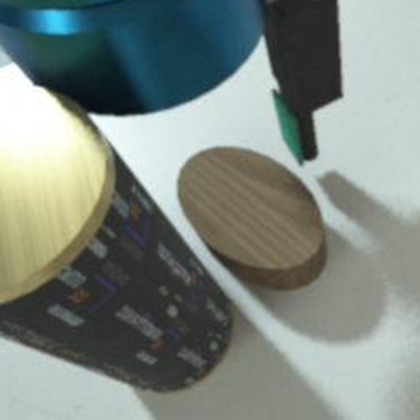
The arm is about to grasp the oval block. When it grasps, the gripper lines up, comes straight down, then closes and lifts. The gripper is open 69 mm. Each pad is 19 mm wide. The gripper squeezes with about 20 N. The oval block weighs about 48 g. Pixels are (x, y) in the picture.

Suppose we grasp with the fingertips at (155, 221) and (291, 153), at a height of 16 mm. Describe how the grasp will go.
It's held firmly, and lifts cleanly.
